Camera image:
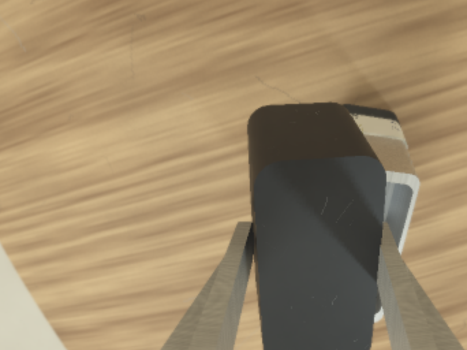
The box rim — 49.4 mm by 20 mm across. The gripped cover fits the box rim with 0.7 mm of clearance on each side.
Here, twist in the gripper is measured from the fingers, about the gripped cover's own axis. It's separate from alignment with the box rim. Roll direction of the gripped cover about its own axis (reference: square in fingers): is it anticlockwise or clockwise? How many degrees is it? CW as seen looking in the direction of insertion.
0 degrees
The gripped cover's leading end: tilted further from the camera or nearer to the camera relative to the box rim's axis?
Nearer
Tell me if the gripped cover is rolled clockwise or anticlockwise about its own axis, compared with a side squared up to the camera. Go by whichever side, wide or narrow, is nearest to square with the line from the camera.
Clockwise
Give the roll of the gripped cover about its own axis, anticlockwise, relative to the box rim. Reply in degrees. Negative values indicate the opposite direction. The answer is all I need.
9
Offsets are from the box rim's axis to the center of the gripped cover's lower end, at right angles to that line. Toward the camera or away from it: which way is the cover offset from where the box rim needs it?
Toward
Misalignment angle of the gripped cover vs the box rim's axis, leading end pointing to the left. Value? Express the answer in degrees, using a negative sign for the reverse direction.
10
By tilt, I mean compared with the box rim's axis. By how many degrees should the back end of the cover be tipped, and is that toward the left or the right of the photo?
10°, toward the left.
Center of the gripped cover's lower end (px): x=300, y=205
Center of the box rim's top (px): x=364, y=252
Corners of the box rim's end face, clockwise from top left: x=344, y=164, x=422, y=175, x=380, y=323, x=313, y=316
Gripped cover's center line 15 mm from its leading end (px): x=309, y=238
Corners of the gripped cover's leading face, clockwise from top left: x=246, y=105, x=352, y=100, x=344, y=284, x=256, y=291
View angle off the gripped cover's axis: 31 degrees
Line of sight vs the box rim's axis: 34 degrees
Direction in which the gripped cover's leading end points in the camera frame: [-0.15, -0.34, 0.93]
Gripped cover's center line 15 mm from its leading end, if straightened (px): x=297, y=236
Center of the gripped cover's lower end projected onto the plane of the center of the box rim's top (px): x=300, y=199
